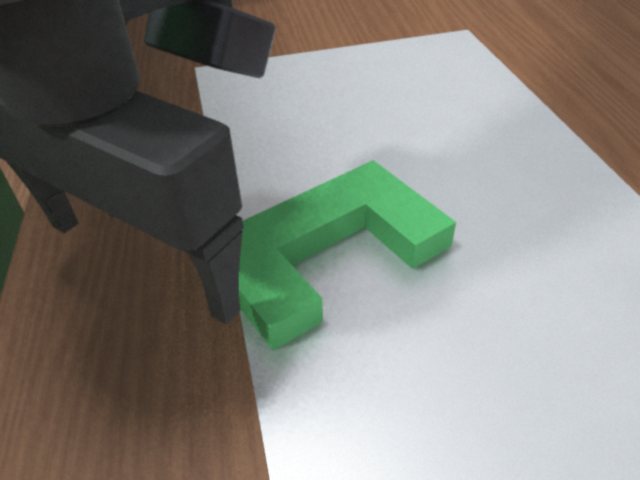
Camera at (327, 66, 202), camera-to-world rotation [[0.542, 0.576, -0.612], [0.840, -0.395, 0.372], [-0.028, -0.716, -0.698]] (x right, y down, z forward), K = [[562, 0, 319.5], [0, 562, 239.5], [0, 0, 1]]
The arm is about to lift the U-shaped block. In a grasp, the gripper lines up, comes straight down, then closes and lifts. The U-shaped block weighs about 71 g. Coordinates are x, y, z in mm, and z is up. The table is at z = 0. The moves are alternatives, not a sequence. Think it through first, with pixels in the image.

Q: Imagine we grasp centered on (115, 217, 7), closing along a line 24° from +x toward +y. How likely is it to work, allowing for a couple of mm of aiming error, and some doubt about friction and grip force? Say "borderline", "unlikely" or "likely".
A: Open fingertips: (284, 144) and (422, 195)
Their height above the table: 7 mm
Way in: clear.
The fingers overlap it by 10 mm from their tips.
They only catch its edge, so the first finger pushes it aside.
Answer: unlikely

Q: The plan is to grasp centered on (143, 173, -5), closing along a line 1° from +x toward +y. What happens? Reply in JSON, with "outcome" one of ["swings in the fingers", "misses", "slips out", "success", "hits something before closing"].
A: Open fingertips: (267, 195) and (364, 295)
Their height above the table: -5 mm
Way in: a finger hits the table at (371, 285).
Answer: {"outcome": "hits something before closing"}

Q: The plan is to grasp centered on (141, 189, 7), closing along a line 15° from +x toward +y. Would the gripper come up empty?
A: Open fingertips: (273, 175) and (405, 251)
Their height above the table: 7 mm
Way in: a finger hits the U-shaped block at (407, 238).
Answer: Yes

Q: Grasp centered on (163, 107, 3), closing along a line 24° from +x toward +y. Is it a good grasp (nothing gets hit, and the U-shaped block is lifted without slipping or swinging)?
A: Open fingertips: (140, 270) and (295, 356)
Their height above the table: 3 mm
Way in: clear.
The fingers overlap it by 13 mm from their tips.
They only catch its edge, so the first finger pushes it aside.
Answer: No.

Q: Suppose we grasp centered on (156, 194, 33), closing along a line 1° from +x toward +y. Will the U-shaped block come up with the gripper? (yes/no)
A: Open fingertips: (307, 139) and (423, 237)
Their height above the table: 33 mm
Way in: clear.
Between the pads: nothing. They close 16 mm short of it.
Answer: no

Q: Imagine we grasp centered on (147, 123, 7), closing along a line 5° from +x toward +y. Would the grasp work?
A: Open fingertips: (181, 219) and (282, 330)
Their height above the table: 7 mm
Way in: a finger hits the U-shaped block at (288, 313).
Answer: No

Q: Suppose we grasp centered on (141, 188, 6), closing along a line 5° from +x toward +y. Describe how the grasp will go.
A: Open fingertips: (282, 171) and (392, 261)
Their height above the table: 6 mm
Way in: clear.
The fingers overlap it by 10 mm from their tips.
Width at the pads: 26 mm
Once gripped, the pads press on it head-on.
Weight: about 71 g
Center of mass: (322, 237), 20 mm horizontally from the middle of where it's gripped
The pads can hold that.
Answer: It's held firmly, and lifts cleanly.

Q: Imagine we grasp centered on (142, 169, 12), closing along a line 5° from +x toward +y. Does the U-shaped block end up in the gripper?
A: Open fingertips: (254, 176) and (363, 271)
Their height above the table: 12 mm
Way in: clear.
The fingers overlap it by 5 mm from their tips.
Width at the pads: 26 mm
Once gripped, the pads press on it head-on.
Weight: about 71 g
Center of mass: (322, 237), 14 mm horizontally from the middle of where it's gripped
The pads can hold that.
Answer: Yes
